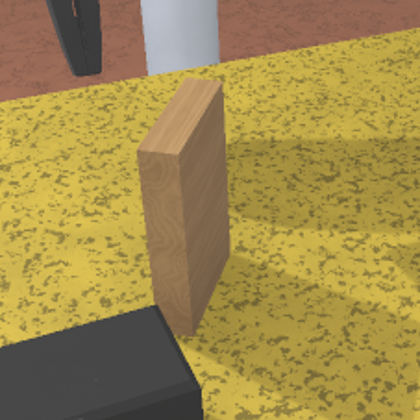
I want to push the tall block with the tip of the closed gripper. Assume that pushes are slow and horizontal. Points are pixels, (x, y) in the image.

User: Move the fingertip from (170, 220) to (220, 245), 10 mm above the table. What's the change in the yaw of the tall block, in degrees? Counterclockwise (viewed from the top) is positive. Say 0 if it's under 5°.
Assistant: -25
